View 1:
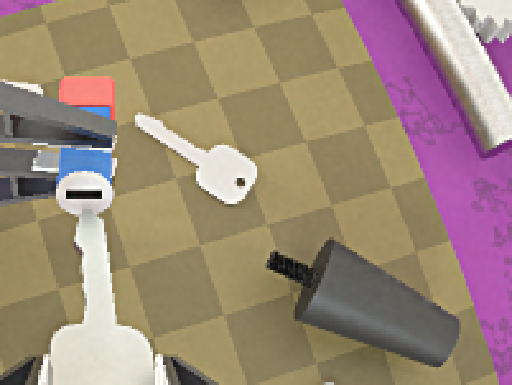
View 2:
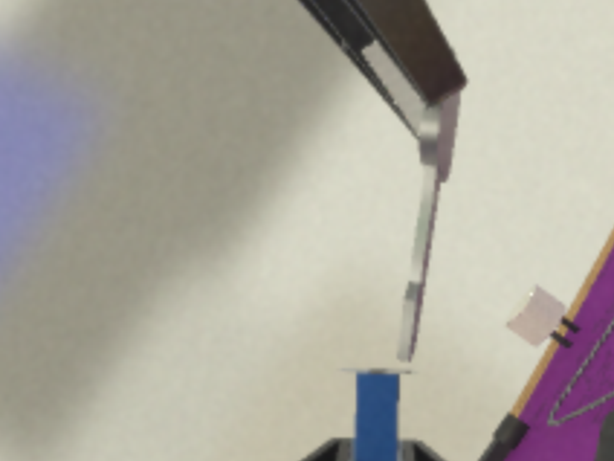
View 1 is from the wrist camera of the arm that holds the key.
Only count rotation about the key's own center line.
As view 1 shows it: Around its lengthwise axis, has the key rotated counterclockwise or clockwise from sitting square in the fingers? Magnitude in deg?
Clockwise, 11.3°
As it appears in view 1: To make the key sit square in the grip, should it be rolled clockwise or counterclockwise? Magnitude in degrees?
Counterclockwise, 11.3°
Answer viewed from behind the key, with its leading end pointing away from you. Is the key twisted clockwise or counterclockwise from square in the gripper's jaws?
Clockwise
